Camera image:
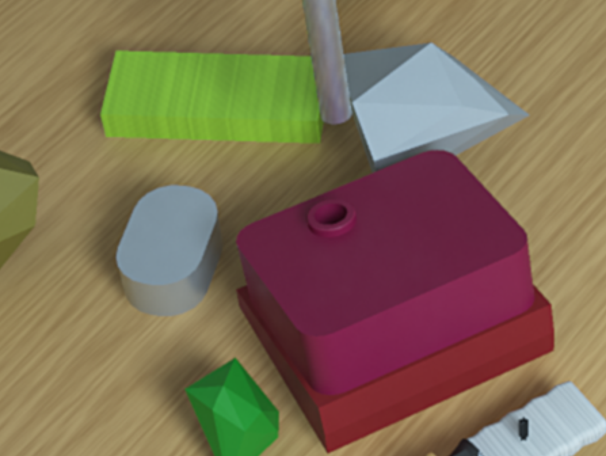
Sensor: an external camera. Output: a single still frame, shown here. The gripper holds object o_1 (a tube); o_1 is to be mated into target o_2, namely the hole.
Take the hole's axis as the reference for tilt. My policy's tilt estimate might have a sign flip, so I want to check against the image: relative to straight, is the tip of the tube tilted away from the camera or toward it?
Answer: The tip is tilted away from the camera.
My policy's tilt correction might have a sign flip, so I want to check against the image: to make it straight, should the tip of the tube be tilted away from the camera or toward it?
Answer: The tip should be tilted toward the camera.
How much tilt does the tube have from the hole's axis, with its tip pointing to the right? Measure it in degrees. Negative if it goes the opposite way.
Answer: -1.8
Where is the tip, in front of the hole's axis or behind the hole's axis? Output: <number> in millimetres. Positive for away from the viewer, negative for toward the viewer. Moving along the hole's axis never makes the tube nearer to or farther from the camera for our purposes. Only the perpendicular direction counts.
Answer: 28.3
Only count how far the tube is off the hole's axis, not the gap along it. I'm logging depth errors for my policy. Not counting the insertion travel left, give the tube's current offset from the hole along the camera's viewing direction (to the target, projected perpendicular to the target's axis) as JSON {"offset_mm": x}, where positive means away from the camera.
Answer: {"offset_mm": 28.3}
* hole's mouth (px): (330, 214)
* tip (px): (336, 114)
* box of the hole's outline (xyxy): [314, 203, 347, 224]
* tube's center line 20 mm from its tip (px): (328, 65)
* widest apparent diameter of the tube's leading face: 31 px
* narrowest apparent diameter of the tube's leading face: 19 px
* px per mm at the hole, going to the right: 3.1
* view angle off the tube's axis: 52.2°
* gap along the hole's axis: 18.2 mm
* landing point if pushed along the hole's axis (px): (344, 157)
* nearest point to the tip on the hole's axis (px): (321, 169)
